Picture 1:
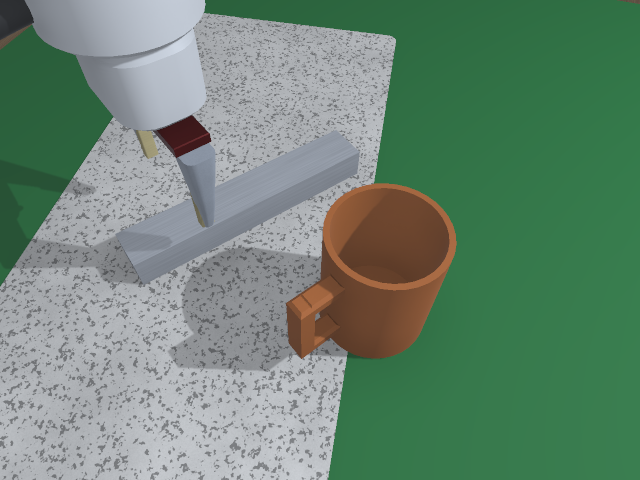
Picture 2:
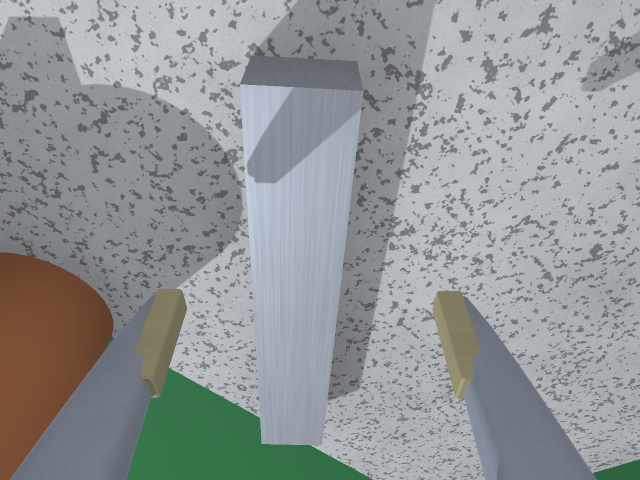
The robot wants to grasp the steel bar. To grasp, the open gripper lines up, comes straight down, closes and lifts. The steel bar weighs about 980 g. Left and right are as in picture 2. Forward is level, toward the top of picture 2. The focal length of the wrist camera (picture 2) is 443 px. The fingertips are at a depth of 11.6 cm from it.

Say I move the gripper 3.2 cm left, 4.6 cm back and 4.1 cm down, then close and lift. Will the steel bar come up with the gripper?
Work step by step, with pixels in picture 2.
Open fingertips: (152, 304) and (315, 305)
Their height above the table: 1.0 cm
Way in: a finger hits the steel bar at (317, 336).
Answer: No

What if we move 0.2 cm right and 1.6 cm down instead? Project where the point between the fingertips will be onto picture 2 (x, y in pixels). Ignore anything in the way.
(319, 257)

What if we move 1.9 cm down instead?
(311, 251)
